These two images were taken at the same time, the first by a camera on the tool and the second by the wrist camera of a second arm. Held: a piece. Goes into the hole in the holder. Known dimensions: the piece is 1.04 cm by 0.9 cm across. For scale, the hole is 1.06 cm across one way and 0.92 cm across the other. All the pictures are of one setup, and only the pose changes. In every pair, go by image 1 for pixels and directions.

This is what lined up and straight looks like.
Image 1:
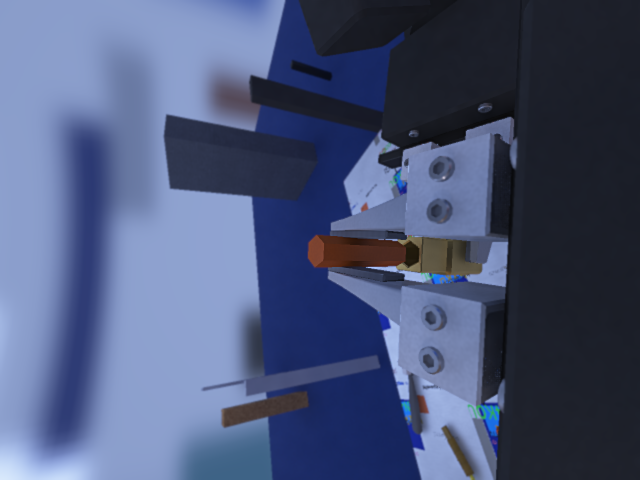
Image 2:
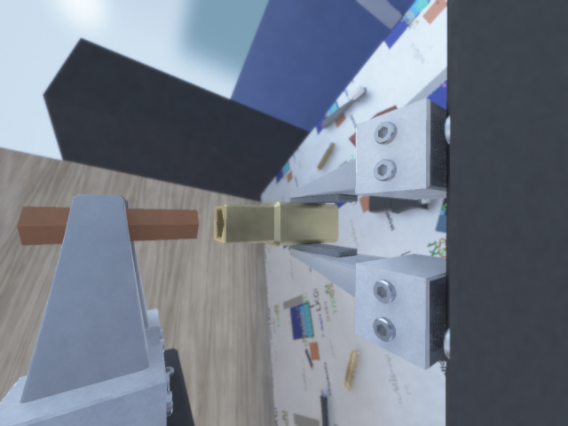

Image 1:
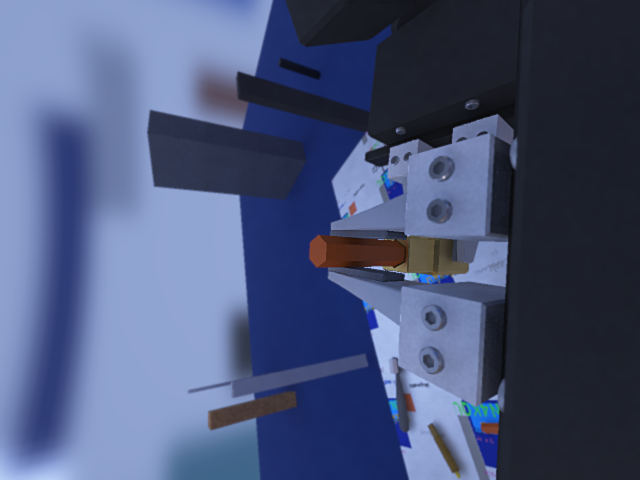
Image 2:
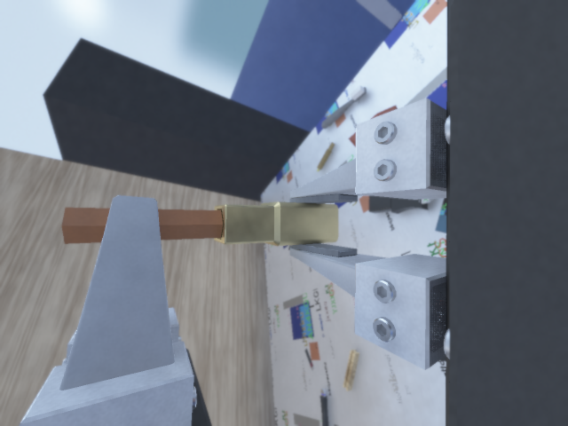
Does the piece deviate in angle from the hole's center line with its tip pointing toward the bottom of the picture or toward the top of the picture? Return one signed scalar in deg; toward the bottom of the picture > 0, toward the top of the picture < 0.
0
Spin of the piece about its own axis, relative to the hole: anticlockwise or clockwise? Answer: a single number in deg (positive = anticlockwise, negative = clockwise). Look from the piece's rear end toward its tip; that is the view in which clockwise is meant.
0
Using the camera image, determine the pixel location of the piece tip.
x=394, y=253
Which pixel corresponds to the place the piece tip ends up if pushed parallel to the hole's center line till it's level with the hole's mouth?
x=395, y=253

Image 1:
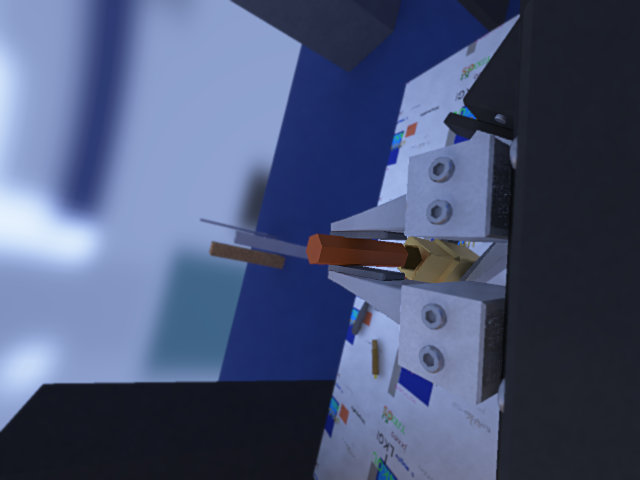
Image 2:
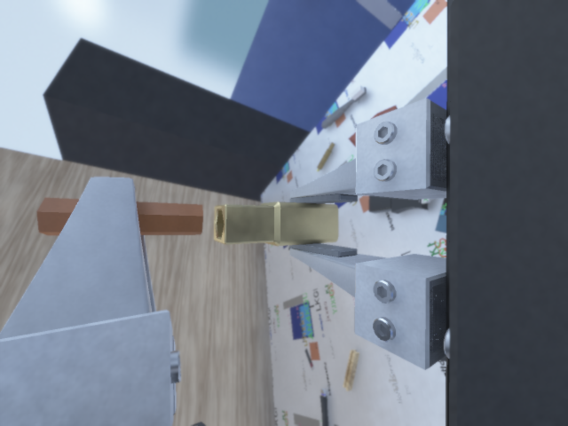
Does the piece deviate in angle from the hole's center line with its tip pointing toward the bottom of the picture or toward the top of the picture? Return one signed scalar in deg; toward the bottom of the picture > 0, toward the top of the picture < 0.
-5
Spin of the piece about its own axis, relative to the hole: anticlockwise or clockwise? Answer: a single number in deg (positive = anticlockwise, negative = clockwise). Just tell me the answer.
15
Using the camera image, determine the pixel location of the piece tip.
x=397, y=255
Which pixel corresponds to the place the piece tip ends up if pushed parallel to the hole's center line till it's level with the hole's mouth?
x=406, y=257

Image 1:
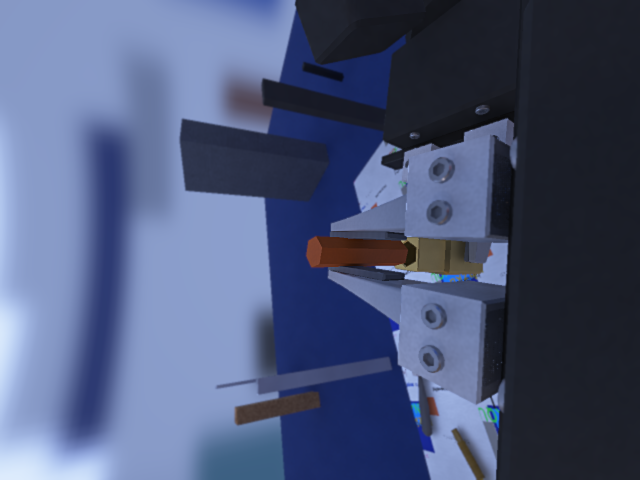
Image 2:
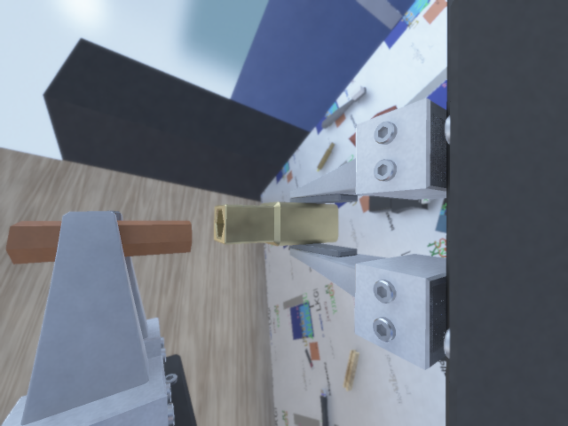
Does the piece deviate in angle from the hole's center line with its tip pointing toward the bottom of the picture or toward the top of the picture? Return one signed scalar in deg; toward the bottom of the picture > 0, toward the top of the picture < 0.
-1
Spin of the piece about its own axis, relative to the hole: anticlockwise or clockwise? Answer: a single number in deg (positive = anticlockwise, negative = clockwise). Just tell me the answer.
-12
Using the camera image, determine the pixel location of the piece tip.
x=397, y=253
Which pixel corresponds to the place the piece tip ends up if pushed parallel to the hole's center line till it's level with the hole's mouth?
x=413, y=253
